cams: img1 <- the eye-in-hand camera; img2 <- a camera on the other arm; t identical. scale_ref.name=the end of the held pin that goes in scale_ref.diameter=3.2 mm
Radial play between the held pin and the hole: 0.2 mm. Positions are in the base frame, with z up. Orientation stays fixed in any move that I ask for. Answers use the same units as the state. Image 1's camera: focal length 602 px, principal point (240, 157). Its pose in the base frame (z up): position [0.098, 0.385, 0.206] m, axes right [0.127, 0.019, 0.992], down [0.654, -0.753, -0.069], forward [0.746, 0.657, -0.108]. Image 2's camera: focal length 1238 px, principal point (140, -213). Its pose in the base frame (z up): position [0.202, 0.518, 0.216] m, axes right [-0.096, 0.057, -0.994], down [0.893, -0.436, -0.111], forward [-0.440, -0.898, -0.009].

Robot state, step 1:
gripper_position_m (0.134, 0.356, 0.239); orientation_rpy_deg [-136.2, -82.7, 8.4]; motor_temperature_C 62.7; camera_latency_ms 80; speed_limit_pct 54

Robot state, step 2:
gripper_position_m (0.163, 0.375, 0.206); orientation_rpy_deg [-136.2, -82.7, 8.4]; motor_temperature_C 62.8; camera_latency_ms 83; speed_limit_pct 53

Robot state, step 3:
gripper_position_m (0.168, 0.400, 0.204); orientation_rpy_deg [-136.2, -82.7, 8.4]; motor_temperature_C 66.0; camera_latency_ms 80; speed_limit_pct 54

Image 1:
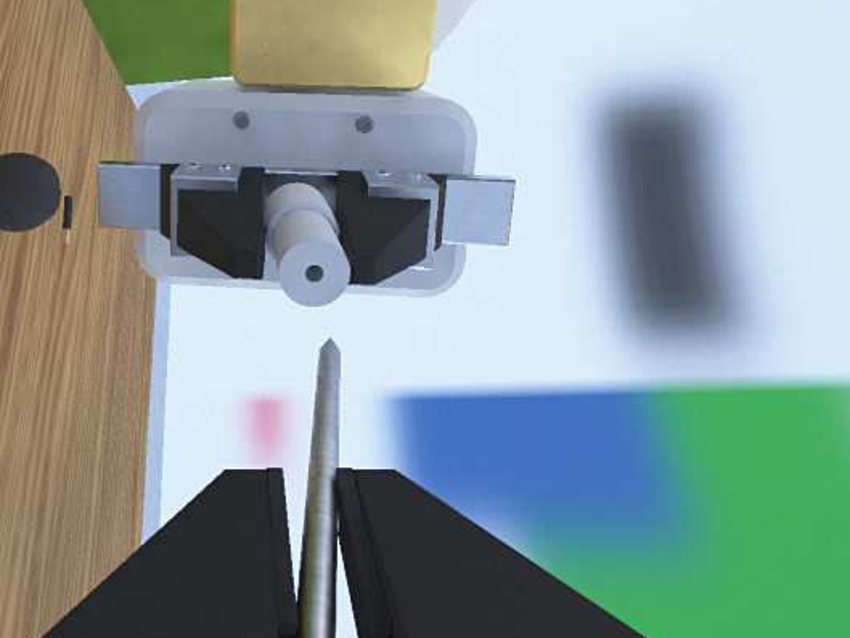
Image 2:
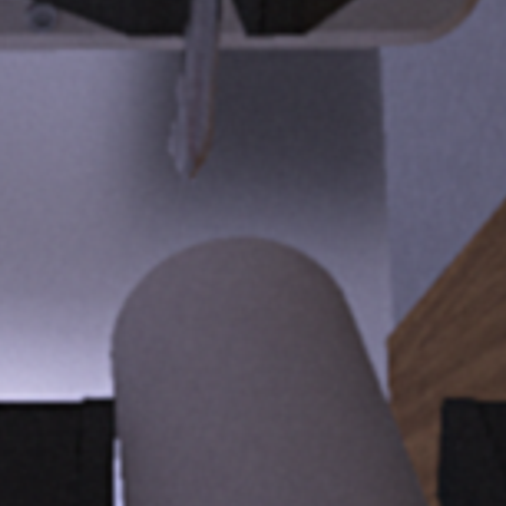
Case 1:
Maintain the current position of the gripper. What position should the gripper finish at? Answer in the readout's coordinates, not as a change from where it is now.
(0.168, 0.400, 0.204)
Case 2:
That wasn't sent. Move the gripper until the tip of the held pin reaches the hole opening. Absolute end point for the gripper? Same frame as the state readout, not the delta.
(0.179, 0.418, 0.202)
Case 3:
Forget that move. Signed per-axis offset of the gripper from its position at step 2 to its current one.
(0.005, 0.025, -0.002)
